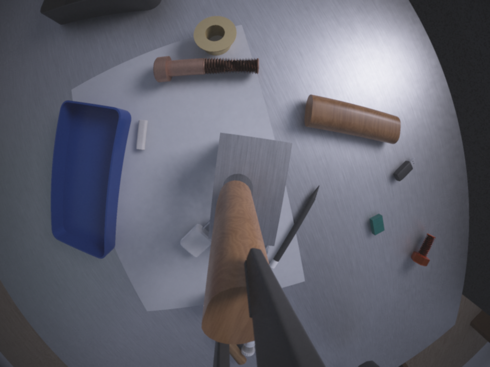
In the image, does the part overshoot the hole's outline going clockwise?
Yes.
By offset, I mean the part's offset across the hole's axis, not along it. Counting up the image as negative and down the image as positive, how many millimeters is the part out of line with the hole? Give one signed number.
+3 mm
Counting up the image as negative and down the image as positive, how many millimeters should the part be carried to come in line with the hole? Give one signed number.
-3 mm
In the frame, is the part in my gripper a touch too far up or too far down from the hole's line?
down
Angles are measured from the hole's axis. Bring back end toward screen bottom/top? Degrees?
Toward screen top, 7°
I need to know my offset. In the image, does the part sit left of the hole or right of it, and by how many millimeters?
Left of it, 3 mm
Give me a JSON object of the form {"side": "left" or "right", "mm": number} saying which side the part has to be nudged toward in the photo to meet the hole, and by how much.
{"side": "right", "mm": 3}
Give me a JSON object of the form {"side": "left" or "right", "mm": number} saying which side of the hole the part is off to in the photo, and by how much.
{"side": "left", "mm": 3}
